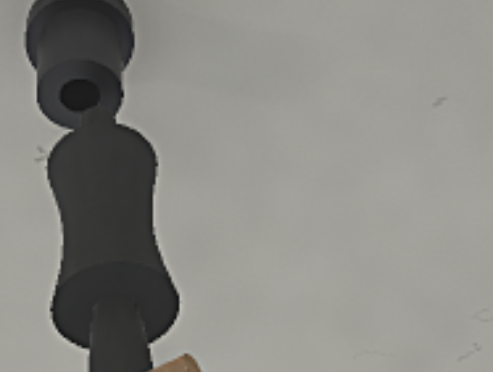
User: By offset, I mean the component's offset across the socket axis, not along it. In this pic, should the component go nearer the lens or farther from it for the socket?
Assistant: Nearer

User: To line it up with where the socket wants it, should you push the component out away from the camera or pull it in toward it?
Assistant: Pull in

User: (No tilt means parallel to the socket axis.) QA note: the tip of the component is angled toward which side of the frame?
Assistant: Left

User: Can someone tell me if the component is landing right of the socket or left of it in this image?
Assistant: It's landing right of it.

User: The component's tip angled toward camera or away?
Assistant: away

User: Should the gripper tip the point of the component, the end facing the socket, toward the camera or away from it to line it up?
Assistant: Toward the camera
